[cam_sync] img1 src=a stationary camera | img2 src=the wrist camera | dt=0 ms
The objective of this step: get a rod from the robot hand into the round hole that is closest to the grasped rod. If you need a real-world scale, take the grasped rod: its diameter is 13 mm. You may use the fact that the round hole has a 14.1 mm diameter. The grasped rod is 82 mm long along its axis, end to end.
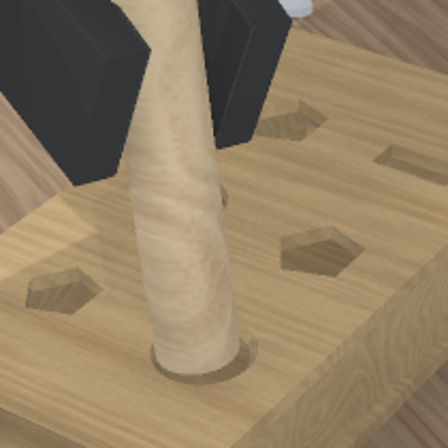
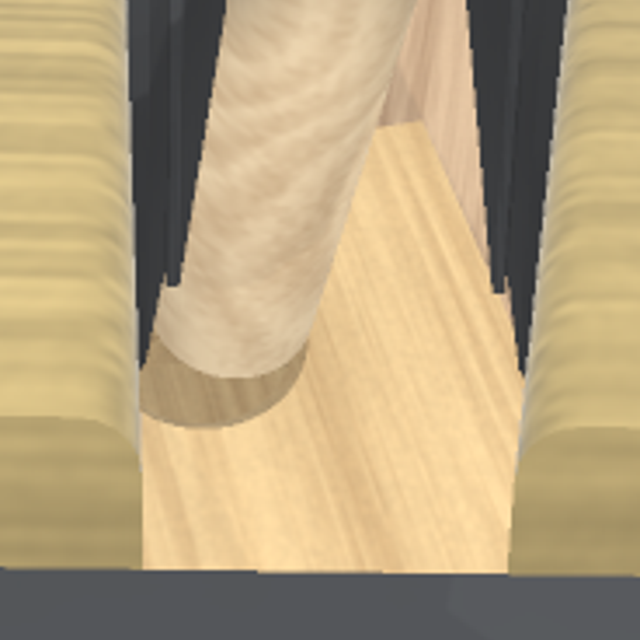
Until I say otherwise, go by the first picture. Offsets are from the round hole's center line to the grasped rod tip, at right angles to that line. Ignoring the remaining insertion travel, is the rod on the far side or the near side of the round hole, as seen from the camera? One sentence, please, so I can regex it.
It is on the near side.
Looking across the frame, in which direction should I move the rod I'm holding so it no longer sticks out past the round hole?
To the right.
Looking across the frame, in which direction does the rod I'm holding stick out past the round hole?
To the left.
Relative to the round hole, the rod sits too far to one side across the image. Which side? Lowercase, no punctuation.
left
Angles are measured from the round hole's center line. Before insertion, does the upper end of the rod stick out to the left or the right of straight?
left
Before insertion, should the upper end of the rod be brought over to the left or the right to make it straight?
right
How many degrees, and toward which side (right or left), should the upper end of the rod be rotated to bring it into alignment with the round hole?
3° to the right
